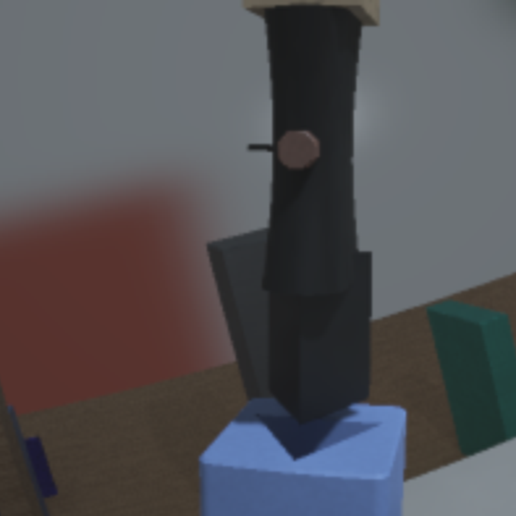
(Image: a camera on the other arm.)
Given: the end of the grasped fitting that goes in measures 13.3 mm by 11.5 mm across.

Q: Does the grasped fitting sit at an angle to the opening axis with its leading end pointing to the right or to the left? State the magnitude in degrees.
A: 0°
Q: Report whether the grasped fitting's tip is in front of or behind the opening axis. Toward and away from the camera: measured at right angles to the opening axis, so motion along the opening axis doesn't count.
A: behind
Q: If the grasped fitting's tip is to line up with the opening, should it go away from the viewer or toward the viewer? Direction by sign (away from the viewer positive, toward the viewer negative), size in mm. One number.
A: -3.5
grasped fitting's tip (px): (312, 405)
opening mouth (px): (311, 432)
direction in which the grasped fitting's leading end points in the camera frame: [-0.01, 1.00, -0.07]
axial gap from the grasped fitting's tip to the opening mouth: 2.3 mm
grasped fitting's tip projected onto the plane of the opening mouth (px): (312, 422)
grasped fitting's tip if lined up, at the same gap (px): (311, 415)
